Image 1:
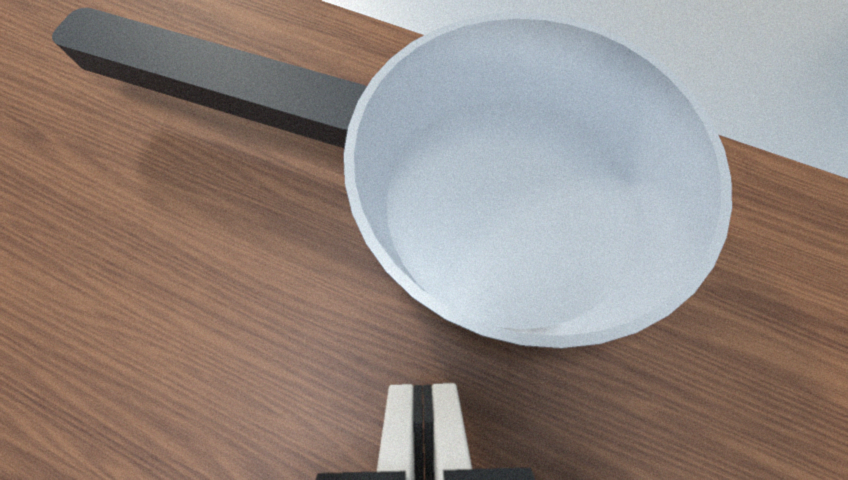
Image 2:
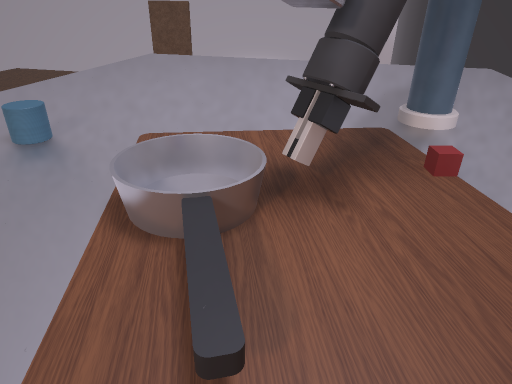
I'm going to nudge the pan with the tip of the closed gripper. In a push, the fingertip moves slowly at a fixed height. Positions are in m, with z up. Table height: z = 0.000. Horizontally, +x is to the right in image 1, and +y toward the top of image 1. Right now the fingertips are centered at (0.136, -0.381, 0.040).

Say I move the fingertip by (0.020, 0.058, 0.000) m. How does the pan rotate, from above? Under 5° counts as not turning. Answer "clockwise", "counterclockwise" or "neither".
neither
